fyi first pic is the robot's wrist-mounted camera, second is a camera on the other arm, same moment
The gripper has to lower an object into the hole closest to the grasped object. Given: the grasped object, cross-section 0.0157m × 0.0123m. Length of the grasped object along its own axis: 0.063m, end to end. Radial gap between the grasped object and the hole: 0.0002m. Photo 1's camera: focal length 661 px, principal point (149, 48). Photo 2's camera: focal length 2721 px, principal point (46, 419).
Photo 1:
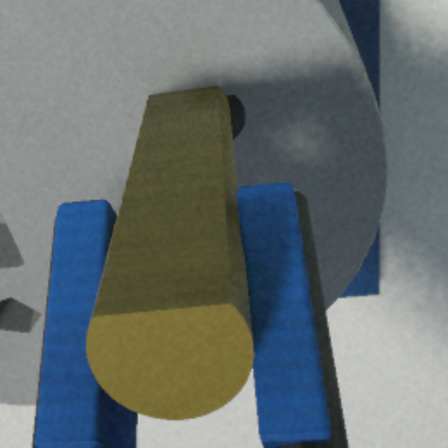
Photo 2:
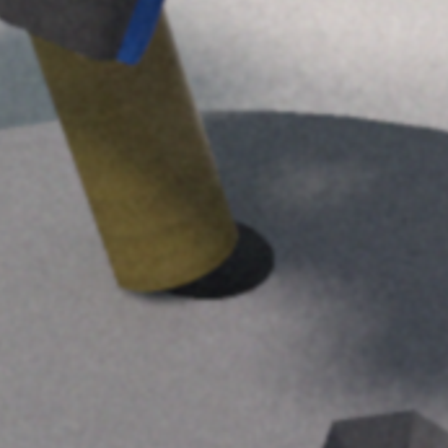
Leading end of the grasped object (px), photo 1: (187, 112)
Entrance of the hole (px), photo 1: (202, 118)
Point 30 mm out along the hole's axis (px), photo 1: (208, 247)
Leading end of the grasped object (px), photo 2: (170, 251)
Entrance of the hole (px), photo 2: (203, 256)
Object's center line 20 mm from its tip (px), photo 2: (118, 98)
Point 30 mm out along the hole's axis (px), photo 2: (216, 30)
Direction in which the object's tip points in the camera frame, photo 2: [0.31, 0.80, 0.52]
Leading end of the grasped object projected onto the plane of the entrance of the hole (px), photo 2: (170, 264)
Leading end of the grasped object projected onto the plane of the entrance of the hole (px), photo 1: (187, 106)
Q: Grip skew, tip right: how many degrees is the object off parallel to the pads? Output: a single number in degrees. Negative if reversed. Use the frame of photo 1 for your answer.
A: -2
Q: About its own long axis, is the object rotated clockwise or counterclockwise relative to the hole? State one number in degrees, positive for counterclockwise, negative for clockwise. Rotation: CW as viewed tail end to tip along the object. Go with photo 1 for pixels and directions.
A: 0
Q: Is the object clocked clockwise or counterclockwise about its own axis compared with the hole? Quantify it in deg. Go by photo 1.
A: 0°
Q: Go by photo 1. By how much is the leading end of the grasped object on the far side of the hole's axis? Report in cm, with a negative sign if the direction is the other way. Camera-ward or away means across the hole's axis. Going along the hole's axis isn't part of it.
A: -0.29
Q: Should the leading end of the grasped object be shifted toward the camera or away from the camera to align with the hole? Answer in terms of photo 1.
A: Away
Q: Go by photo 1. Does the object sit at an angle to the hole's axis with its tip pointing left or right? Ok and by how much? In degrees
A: Right, 1°
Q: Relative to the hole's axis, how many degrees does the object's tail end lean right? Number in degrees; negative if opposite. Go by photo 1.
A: -1
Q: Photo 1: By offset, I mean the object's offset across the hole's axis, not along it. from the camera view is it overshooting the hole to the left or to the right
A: to the left
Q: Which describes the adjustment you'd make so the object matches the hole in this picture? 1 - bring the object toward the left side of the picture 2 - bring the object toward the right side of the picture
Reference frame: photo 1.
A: 2
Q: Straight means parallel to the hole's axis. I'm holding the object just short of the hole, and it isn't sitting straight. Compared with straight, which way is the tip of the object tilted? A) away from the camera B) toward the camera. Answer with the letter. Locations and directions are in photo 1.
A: A
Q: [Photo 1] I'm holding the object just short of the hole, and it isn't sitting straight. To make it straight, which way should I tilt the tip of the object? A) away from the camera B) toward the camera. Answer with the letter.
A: B
